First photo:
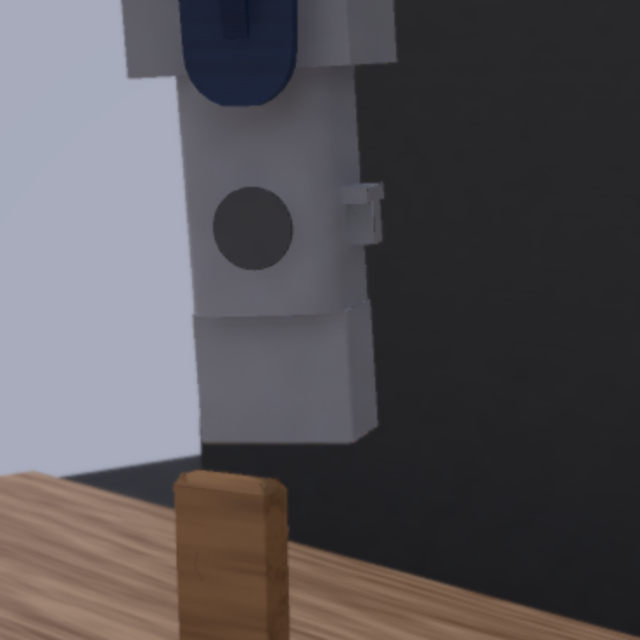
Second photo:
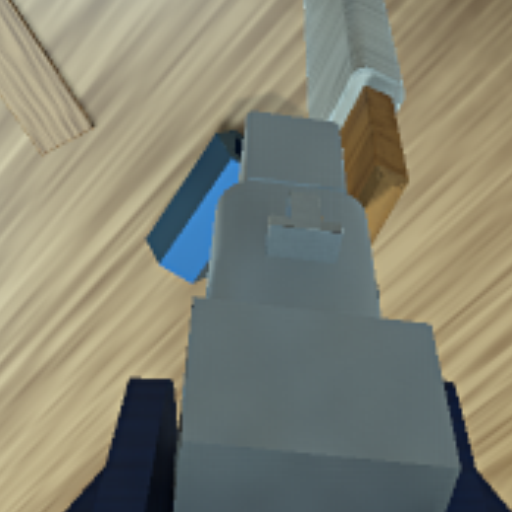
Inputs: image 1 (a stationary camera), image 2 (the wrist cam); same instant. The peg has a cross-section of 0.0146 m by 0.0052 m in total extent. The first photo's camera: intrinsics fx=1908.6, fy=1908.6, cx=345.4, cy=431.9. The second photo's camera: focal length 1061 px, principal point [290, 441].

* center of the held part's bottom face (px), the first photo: [290, 435]
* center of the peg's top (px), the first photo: [229, 476]
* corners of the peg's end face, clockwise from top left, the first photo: [178, 473], [197, 468], [281, 478], [262, 484]
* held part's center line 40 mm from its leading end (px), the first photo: [269, 131]
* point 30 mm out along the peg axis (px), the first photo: [223, 240]
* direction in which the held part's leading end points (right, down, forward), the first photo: [0.06, 0.98, 0.19]
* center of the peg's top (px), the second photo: [368, 220]
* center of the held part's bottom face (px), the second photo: [281, 191]
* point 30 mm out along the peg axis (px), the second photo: [384, 344]
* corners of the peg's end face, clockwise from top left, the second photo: [379, 173], [405, 185], [358, 265], [333, 254]
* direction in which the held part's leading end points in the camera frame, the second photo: [-0.02, -0.67, 0.74]
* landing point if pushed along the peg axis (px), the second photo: [281, 180]
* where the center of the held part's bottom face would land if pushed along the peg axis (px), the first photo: [291, 458]

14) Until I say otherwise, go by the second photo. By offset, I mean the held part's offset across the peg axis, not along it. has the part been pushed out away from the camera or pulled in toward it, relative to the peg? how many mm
pulled in toward the camera, 6.9 mm

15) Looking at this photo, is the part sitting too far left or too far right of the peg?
It's sitting too far left.

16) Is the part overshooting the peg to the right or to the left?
left

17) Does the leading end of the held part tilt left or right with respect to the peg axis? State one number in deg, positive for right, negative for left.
-1

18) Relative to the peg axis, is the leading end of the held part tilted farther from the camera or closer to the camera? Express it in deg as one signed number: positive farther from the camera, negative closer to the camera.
-3

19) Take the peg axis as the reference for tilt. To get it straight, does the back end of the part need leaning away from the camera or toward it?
Toward the camera

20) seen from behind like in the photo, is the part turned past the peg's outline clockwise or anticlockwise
anticlockwise

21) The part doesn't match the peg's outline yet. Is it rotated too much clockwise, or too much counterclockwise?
It's rotated too much counterclockwise.

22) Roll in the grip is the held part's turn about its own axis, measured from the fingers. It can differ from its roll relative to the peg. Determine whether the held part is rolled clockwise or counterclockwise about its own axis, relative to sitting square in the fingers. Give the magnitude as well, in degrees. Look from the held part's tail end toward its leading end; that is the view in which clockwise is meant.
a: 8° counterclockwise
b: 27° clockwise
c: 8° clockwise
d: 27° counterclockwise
c

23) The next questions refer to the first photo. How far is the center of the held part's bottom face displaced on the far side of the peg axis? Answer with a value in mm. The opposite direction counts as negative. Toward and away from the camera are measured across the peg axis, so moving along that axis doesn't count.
10.6
